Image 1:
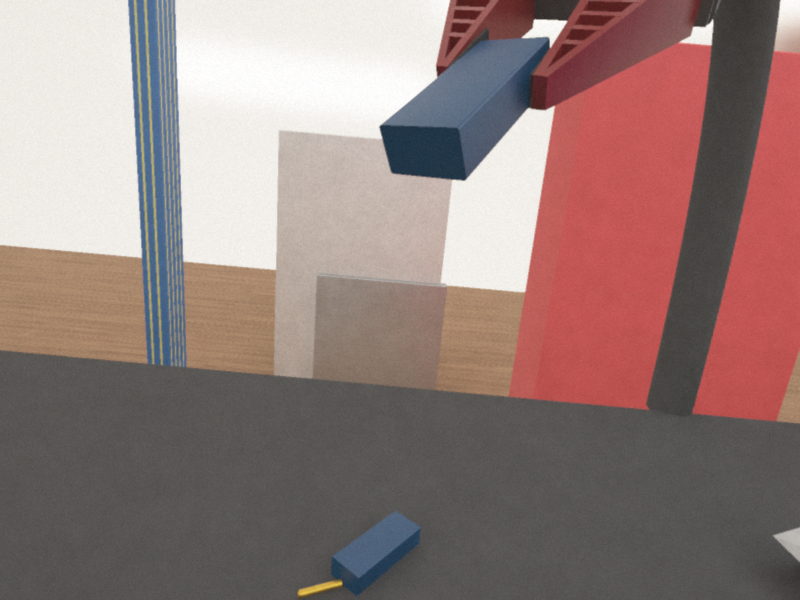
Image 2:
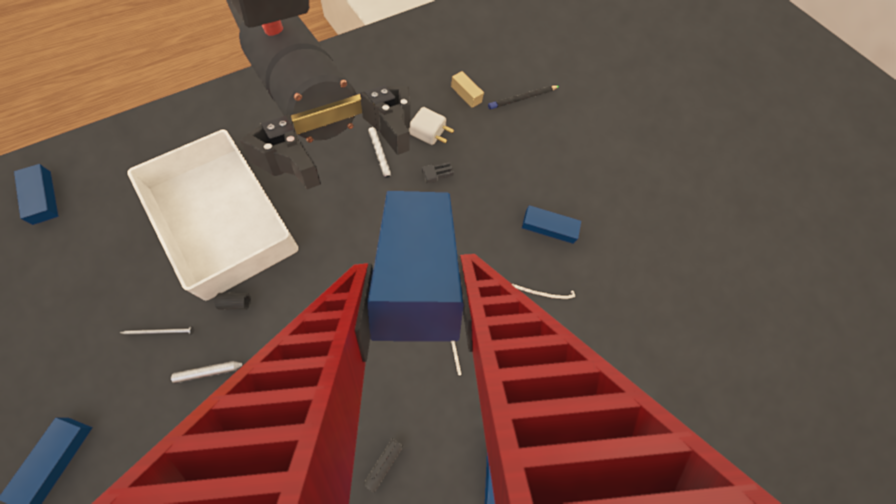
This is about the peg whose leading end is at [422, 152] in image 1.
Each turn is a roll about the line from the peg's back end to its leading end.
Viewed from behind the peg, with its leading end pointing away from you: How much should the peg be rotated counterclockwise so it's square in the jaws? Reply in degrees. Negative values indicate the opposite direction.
7
